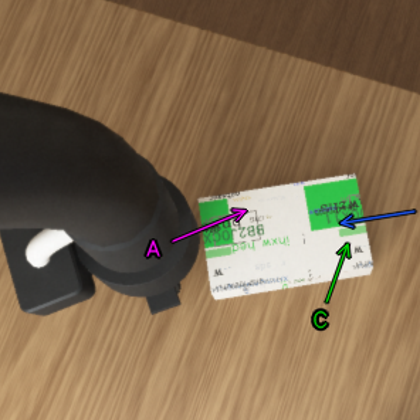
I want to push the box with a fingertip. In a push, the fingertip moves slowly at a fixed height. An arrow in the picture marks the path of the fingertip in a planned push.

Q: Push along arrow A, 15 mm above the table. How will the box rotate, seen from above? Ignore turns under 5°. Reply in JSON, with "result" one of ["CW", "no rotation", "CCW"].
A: {"result": "CW"}
